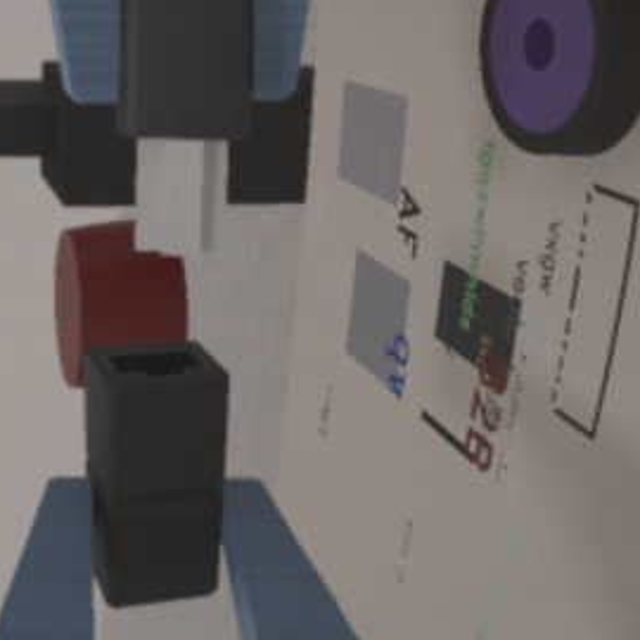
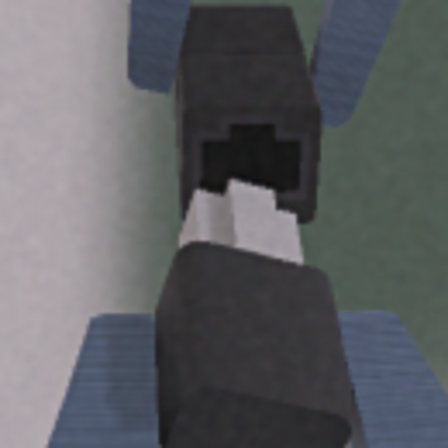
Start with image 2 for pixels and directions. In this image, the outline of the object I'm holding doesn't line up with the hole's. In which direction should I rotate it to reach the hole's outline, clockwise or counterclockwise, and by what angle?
Counterclockwise, 15°.
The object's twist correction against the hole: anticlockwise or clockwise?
The twist correction is anticlockwise.
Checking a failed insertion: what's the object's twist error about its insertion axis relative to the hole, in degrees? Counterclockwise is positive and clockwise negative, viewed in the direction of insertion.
-15°
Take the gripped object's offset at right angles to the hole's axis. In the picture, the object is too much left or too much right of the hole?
Too much left
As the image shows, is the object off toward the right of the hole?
No
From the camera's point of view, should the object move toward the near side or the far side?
Toward the far side.
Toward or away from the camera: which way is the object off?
Toward the camera
